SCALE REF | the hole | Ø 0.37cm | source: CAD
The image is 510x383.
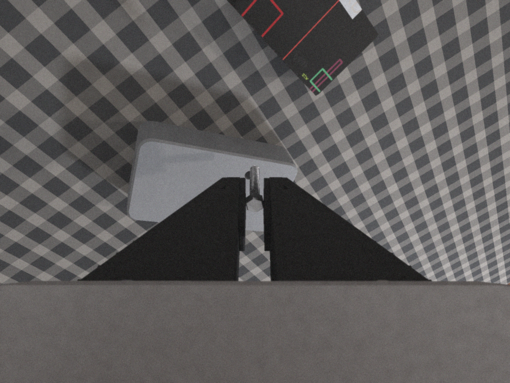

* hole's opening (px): (249, 175)
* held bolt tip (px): (254, 169)
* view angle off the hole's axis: 37°
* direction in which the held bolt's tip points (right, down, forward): [0.00, -0.61, 0.79]
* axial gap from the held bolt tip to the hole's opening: 9.5 mm
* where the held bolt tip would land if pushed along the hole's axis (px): (248, 153)
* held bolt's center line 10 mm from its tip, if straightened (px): (262, 187)
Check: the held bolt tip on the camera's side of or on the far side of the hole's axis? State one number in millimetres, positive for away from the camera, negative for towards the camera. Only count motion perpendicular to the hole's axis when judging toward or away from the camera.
-8.6
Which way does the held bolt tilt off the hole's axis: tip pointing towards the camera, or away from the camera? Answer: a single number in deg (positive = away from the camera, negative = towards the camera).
4
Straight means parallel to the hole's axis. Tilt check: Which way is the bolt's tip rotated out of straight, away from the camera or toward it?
The tip is rotated 4° away from the camera.
